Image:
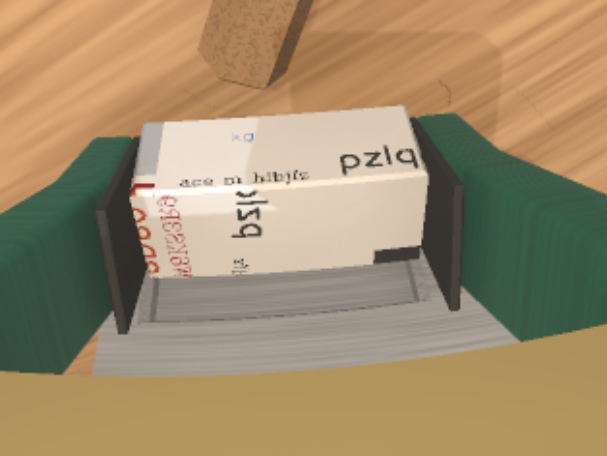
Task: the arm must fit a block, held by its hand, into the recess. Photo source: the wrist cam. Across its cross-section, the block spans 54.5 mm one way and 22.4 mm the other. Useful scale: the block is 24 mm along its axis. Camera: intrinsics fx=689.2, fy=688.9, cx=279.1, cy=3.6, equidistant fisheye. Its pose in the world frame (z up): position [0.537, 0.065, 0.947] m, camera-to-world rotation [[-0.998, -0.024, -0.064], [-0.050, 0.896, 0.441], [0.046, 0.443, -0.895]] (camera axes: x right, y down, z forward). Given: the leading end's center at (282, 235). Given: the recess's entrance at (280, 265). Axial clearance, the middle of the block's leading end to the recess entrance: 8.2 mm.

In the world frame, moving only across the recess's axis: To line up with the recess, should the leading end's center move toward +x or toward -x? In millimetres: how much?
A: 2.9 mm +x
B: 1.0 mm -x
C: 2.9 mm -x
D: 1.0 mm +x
D

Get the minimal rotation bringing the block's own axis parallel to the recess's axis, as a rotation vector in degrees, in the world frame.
[0, 0, 1]

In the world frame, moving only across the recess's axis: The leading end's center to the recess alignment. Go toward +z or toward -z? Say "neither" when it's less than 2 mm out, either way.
neither

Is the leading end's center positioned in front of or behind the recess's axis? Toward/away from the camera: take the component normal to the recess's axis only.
behind

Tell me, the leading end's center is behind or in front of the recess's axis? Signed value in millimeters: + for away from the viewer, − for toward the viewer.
+1.3

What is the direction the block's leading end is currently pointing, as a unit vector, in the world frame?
[-0.10, 0.99, -0.01]

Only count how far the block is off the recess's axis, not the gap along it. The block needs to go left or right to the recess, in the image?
Left

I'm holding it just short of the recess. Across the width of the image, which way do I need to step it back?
To the left.

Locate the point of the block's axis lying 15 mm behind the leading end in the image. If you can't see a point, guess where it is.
(278, 183)

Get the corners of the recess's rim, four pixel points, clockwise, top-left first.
(157, 233), (399, 214), (420, 294), (147, 315)

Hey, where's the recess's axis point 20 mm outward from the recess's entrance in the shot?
(274, 199)

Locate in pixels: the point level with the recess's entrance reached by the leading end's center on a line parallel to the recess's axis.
(285, 260)

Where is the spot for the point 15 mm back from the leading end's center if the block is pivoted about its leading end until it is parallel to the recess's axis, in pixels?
(277, 183)
